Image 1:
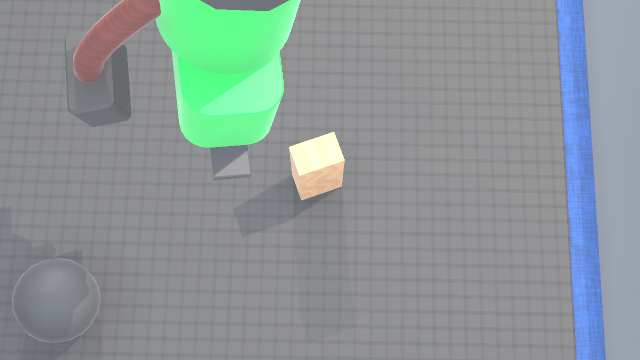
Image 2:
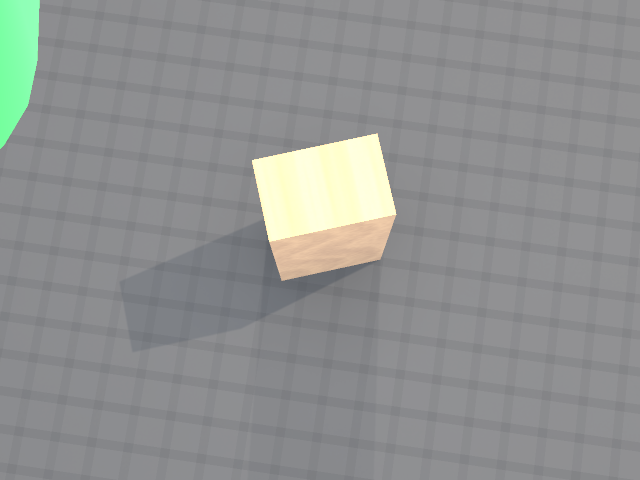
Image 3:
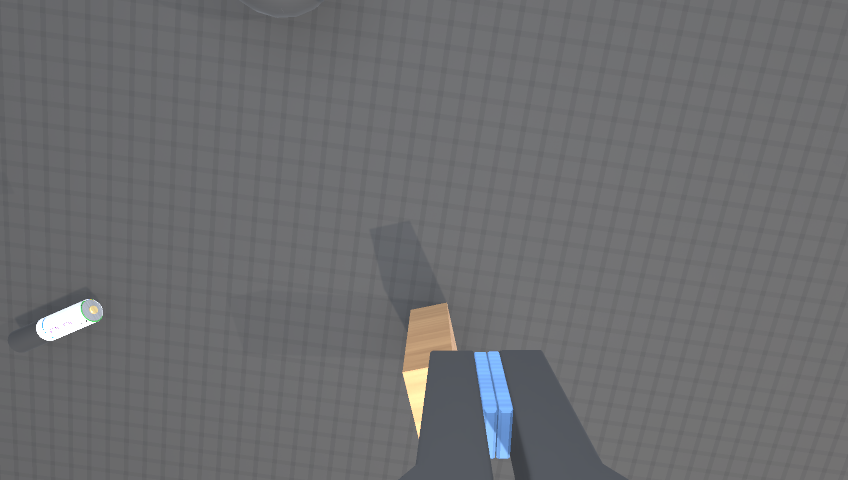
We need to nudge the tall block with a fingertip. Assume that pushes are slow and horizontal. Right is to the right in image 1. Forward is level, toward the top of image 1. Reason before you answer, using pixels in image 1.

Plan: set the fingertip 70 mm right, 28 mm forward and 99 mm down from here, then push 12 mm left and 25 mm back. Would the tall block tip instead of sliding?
Center of mass: (316, 167)
Path: (326, 118) to (309, 152)
The push is 68 mm up, and the edge of the base is 13 mm past the center of mass.
Tipping takes table friction over about 0.2, and most tables have more.
Answer: Yes.
